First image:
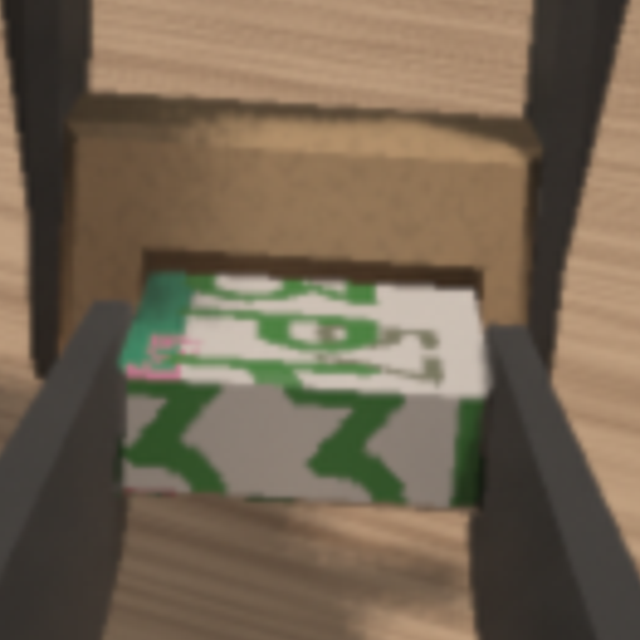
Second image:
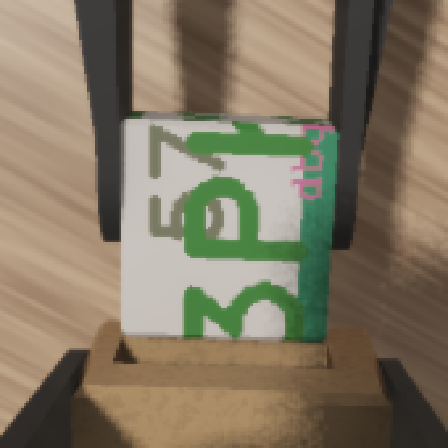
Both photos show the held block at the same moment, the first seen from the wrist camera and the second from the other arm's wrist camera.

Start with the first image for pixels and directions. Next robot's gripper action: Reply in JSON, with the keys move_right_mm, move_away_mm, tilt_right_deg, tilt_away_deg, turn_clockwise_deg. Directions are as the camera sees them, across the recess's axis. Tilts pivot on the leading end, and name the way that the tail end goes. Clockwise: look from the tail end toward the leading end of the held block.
{"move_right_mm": 0.0, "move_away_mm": 0.0, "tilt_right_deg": 0, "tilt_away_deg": 0, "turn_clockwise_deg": 0}
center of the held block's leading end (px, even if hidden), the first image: [308, 336]
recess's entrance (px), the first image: [309, 326]
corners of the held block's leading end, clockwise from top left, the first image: [159, 279], [463, 297], [455, 393], [156, 375]
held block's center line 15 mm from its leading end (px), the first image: [305, 389]
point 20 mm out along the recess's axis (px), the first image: [305, 397]
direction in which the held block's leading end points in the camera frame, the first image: [0.00, -0.30, 0.95]
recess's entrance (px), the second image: [224, 351]
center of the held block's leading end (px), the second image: [224, 330]
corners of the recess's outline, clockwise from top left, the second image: [121, 335], [327, 341], [333, 369], [112, 362]
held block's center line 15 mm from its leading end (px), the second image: [227, 219]
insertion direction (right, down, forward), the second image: [-0.04, 0.92, 0.38]
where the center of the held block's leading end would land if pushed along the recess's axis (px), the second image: [224, 351]
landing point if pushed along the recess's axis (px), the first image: [309, 326]
